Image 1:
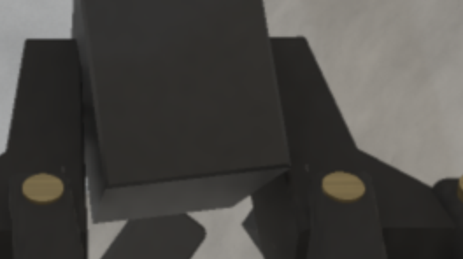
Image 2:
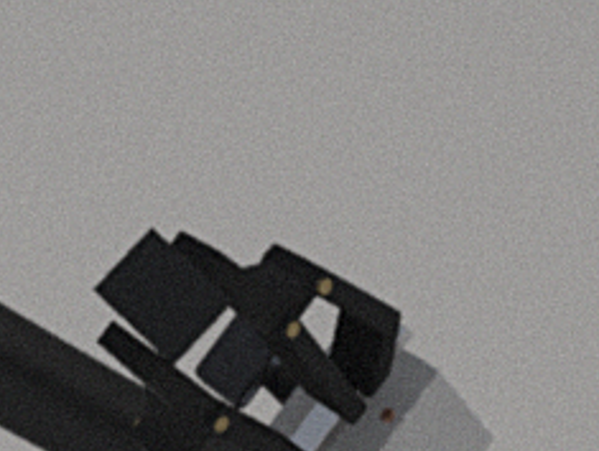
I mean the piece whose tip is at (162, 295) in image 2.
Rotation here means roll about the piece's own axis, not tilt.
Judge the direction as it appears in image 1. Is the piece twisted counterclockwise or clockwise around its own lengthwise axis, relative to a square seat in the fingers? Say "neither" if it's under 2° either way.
Counterclockwise

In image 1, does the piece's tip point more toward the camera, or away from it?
Away

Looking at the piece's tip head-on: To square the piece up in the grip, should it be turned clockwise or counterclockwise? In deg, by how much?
Counterclockwise, 6.4°

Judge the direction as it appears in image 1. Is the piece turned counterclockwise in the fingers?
Yes

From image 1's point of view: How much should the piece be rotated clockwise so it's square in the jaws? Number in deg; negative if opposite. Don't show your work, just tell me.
+6.4
